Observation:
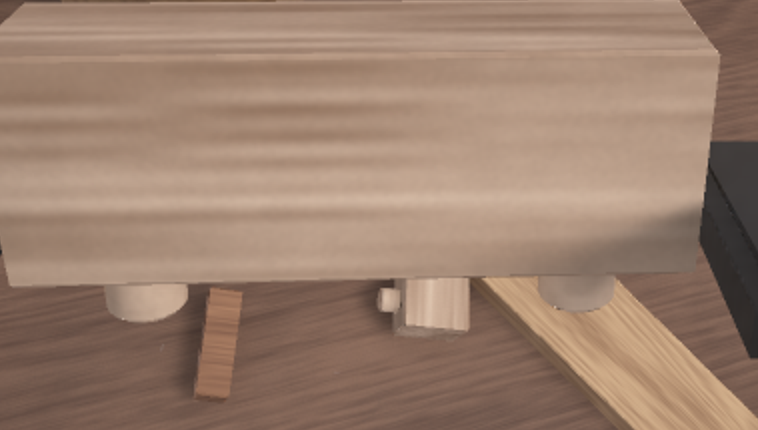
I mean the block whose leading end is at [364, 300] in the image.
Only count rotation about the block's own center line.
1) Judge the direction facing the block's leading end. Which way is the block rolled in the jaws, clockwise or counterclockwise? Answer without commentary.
clockwise
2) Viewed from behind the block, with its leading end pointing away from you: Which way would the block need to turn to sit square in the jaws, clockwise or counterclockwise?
clockwise
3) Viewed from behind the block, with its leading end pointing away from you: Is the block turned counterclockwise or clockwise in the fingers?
counterclockwise
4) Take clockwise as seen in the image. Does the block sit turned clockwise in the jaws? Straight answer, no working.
no
